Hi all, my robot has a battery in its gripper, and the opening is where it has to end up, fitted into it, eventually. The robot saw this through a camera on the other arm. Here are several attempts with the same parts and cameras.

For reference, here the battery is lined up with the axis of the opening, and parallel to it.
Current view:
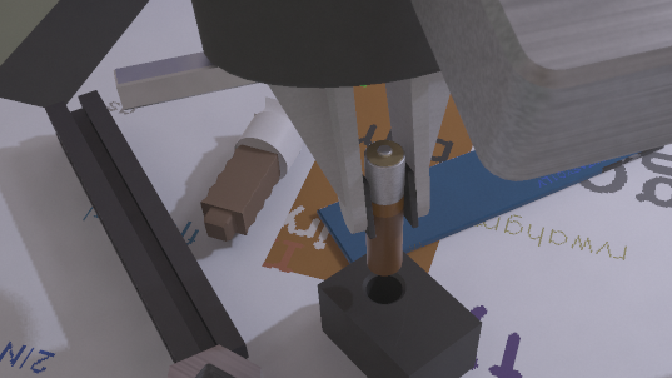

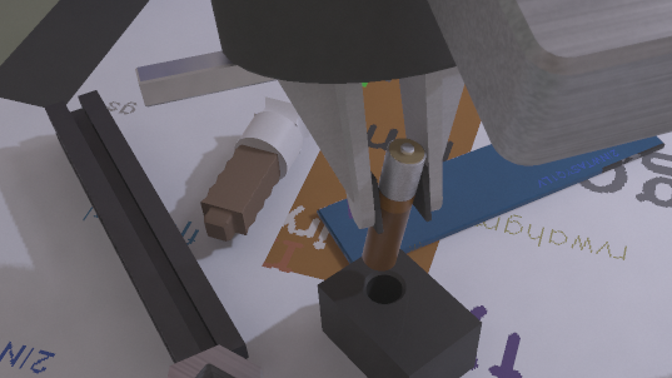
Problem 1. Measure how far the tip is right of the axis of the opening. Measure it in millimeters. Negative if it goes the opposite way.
-2
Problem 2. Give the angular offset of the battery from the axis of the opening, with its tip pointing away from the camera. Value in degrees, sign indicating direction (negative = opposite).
-1
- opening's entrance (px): (384, 287)
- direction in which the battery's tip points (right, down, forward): [-0.19, 0.57, 0.80]
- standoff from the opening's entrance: 8 mm

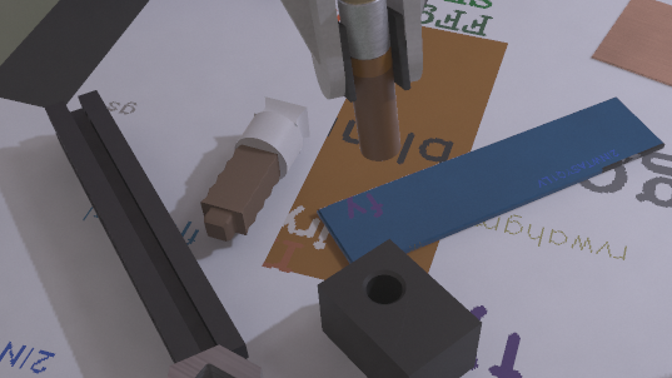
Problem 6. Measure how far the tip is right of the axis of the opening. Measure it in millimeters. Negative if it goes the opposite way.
-1
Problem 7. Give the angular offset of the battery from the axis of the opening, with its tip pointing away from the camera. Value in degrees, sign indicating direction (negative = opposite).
-2
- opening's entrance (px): (384, 287)
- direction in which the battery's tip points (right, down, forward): [0.07, 0.59, 0.81]
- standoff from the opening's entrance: 54 mm

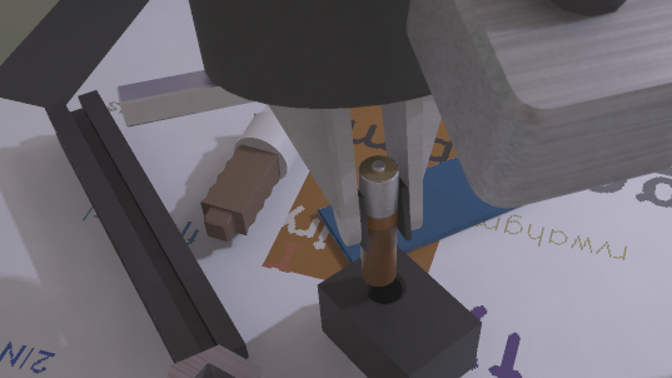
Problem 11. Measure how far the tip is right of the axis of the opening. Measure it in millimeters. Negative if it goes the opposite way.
-2
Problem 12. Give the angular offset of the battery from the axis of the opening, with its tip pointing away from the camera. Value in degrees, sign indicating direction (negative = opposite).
0
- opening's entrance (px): (384, 287)
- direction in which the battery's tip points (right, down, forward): [-0.03, 0.57, 0.82]
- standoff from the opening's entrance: 5 mm

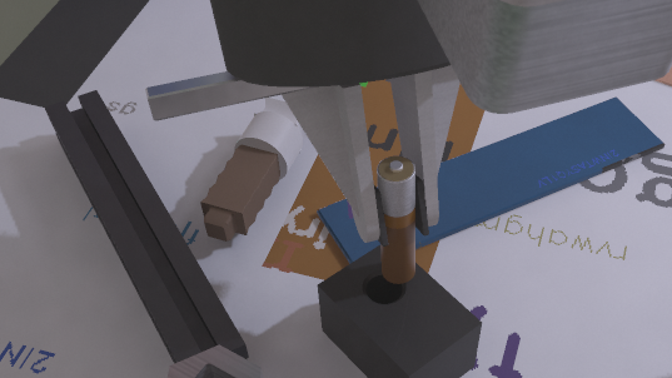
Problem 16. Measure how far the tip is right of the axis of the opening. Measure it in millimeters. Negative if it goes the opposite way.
4
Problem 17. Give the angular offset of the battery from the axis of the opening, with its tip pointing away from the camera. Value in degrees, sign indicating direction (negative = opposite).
-1
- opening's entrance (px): (384, 287)
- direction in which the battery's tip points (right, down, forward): [0.00, 0.58, 0.82]
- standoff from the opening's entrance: 0 mm

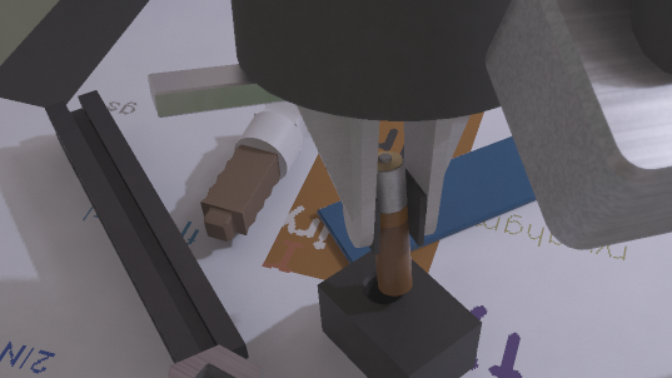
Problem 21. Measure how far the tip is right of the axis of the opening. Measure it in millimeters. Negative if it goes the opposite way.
3
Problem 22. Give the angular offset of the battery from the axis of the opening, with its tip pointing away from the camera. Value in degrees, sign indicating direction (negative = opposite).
-12
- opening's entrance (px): (384, 287)
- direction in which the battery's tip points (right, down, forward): [0.05, 0.72, 0.69]
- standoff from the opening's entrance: 4 mm

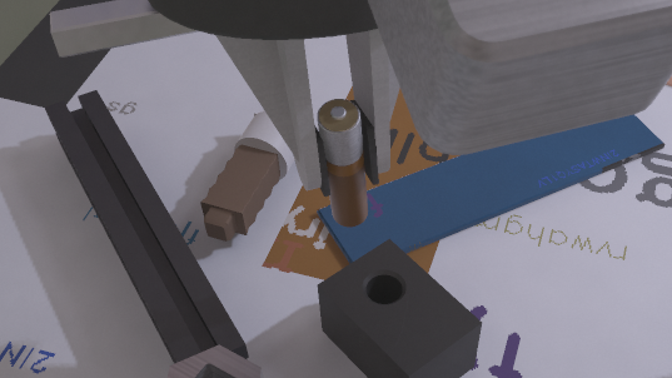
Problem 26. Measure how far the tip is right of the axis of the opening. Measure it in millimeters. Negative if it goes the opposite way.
-10
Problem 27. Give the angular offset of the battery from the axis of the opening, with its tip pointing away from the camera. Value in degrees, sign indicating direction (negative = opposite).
11
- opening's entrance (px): (384, 287)
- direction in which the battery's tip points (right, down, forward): [0.00, 0.40, 0.92]
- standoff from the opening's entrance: 25 mm

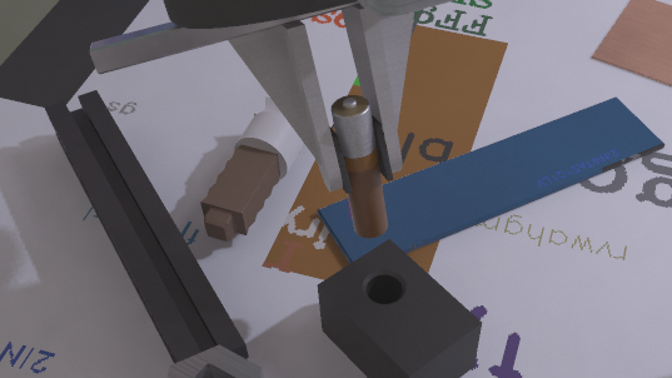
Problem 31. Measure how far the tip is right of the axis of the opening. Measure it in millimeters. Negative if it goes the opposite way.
-4
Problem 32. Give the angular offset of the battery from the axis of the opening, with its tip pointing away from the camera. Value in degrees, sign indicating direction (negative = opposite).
-6
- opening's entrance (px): (384, 287)
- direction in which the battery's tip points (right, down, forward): [0.09, 0.65, 0.76]
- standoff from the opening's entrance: 12 mm
